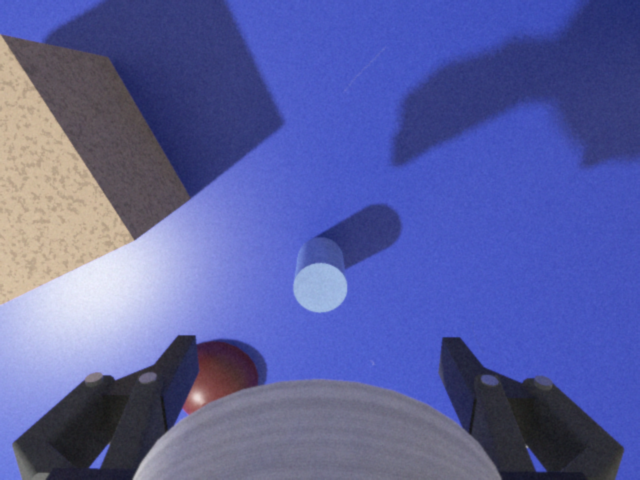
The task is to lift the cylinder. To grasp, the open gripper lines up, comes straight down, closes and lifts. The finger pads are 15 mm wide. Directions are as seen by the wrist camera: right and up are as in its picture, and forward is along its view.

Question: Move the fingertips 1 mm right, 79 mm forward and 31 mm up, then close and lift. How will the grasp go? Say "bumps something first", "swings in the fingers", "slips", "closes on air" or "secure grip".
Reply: secure grip

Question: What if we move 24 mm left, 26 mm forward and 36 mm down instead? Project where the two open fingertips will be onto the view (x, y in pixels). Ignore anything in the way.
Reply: [158, 423] and [364, 424]

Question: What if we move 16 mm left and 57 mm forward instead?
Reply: [199, 321] and [372, 322]

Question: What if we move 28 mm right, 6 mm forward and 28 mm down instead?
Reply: [278, 427] and [511, 429]

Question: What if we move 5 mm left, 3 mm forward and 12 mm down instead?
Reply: [186, 384] and [423, 386]
